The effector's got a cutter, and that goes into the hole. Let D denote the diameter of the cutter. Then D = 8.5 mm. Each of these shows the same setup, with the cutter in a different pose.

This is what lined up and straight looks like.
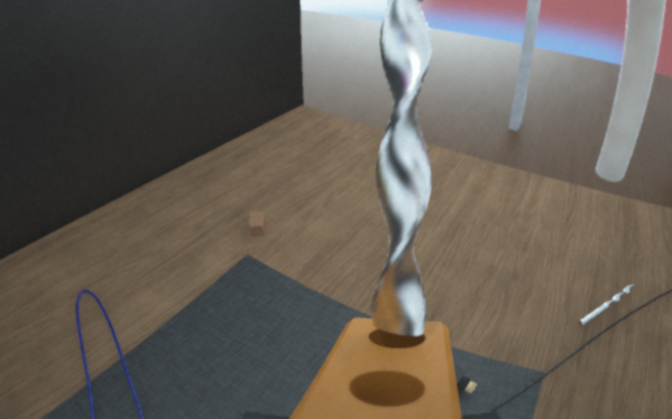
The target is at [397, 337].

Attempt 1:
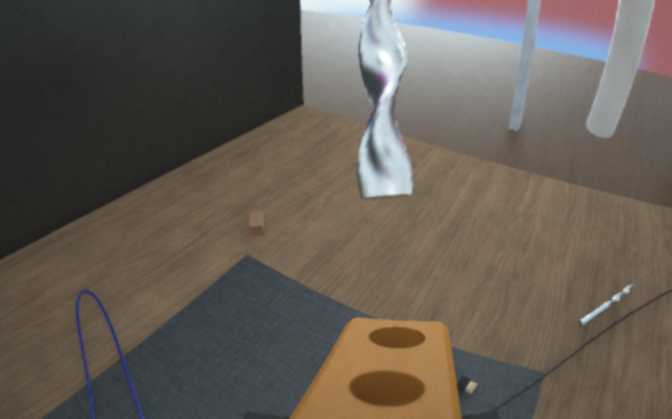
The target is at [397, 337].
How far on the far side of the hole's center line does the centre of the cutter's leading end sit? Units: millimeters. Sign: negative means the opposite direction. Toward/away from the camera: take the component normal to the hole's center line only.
-0.3
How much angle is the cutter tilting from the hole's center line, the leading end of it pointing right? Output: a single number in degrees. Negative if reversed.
3
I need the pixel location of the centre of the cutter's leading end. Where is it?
[385, 197]
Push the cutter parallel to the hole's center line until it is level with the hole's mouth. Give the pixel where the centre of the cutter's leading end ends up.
[379, 337]

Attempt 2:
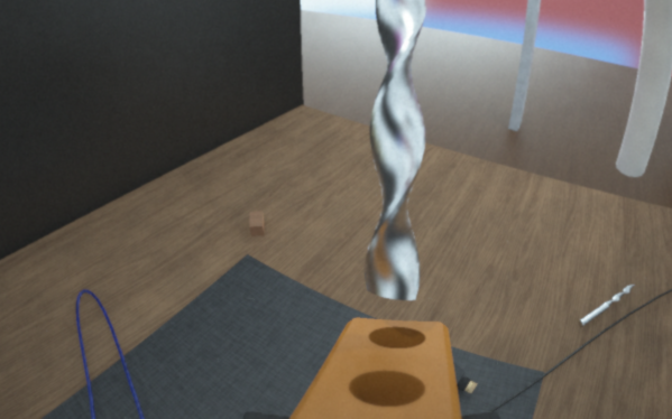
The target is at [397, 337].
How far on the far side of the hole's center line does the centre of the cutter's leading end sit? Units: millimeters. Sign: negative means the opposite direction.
0.3
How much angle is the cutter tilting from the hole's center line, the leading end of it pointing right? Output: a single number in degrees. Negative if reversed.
0
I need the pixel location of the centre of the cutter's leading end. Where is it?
[390, 294]
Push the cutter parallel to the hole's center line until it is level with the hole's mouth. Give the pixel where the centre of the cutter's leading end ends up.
[388, 336]

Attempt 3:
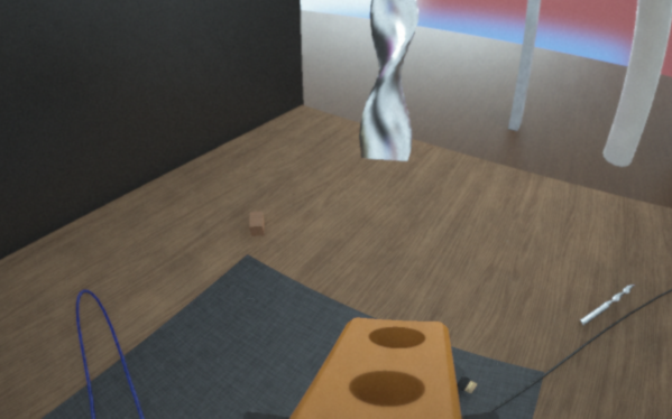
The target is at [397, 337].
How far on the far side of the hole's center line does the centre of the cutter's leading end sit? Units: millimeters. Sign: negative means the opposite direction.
3.0
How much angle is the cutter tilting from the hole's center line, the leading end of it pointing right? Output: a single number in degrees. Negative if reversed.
-3
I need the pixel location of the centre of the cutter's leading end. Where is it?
[383, 159]
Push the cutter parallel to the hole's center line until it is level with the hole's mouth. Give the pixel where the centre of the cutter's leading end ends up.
[377, 329]

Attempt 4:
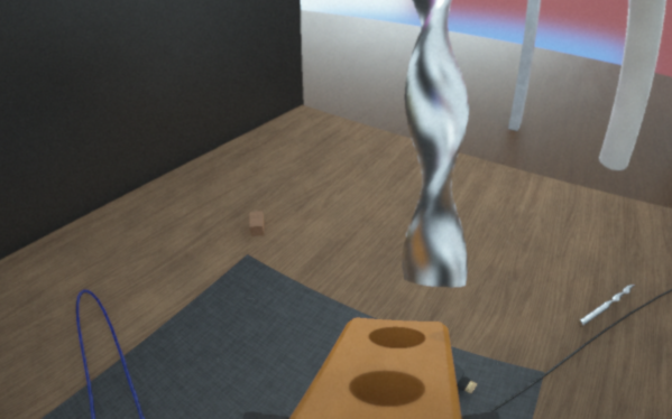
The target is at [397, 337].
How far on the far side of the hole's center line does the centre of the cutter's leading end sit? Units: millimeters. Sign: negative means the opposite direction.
-8.1
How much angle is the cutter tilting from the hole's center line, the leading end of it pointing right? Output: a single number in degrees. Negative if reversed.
1
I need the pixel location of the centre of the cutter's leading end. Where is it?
[433, 281]
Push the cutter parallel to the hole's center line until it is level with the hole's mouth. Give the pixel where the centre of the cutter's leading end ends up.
[428, 360]

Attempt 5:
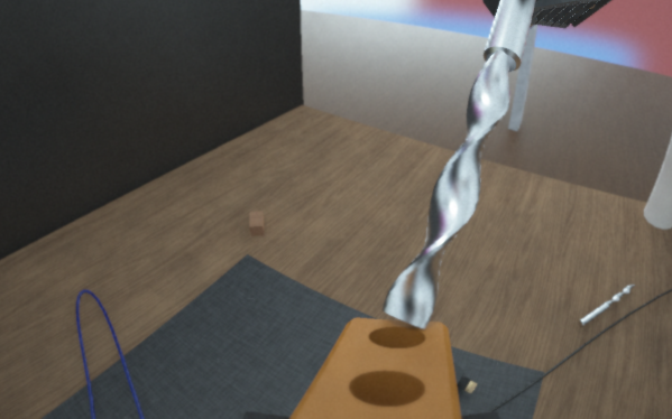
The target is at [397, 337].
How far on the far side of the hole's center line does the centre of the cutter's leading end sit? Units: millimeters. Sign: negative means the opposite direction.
4.8
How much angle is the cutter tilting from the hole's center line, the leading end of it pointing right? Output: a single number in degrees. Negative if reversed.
-21
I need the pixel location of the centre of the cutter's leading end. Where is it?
[402, 319]
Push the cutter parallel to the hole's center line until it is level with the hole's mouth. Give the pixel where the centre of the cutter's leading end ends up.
[402, 326]

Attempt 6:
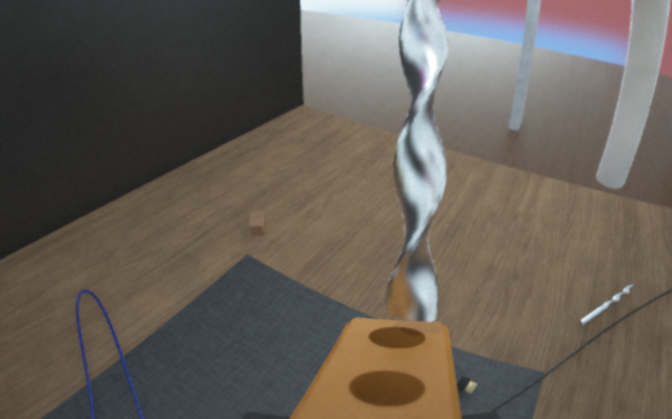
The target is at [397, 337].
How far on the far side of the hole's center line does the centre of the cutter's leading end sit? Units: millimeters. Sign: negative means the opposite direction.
2.5
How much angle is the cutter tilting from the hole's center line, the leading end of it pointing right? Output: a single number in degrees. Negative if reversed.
-1
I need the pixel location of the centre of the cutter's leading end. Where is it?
[410, 315]
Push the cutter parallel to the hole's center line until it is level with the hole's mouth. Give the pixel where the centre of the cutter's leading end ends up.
[409, 331]

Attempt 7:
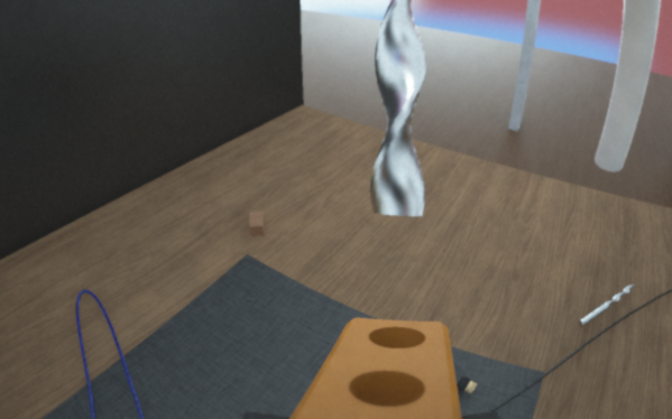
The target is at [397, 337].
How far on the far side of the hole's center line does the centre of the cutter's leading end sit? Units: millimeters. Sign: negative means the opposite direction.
1.6
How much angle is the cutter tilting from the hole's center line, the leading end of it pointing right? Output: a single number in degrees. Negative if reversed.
0
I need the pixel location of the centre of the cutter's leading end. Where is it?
[396, 214]
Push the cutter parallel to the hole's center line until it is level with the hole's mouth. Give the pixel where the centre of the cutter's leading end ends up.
[391, 333]
